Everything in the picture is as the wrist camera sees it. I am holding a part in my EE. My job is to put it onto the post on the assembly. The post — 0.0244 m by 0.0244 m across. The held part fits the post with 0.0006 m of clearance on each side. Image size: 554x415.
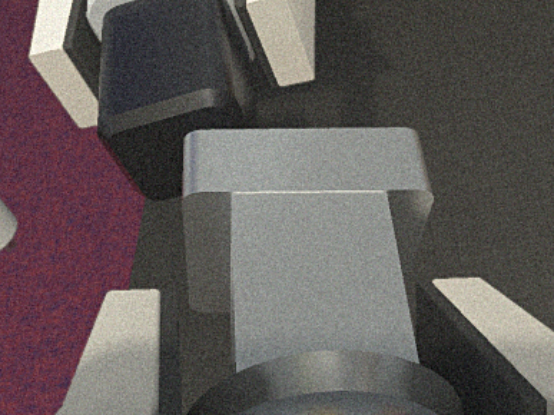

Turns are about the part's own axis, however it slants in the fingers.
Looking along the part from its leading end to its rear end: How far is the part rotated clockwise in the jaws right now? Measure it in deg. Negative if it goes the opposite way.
2
